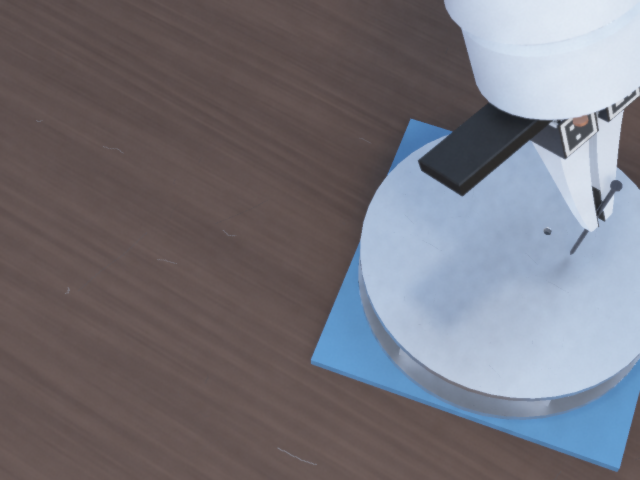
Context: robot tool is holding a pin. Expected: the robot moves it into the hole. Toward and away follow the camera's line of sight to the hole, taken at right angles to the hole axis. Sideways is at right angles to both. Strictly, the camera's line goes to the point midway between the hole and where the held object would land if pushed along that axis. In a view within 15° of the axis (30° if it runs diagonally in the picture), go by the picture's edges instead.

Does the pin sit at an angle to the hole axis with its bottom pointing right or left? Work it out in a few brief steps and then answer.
Bottom at (570, 254)
50 mm back along its center line: (609, 196)
If it were straight, that would be at (596, 191)
The difference has a component of 14.1 px right
At about 2.71 px/mm, that's 14.1 / 2.71 = 5.2 mm
Its top leans asin(5.2 / 50) = 6° that way, so its bottom points left
So: left
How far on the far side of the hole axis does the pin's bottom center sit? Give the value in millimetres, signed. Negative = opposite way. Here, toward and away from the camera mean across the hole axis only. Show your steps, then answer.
Bottom at (570, 254), hole at (547, 231)
Gap along the axis ≈ 0.9 mm
Pushed straight in, it lands at (569, 255)
Its miss has a component of 15.5 px to the near side
Scale that way ≈ 2.05 px/mm
Offset = 15.5 / 2.05 = 7.6 mm
So: -7.6
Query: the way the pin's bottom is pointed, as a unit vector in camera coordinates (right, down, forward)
[-0.10, 0.45, 0.89]
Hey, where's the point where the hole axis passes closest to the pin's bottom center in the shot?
(548, 230)
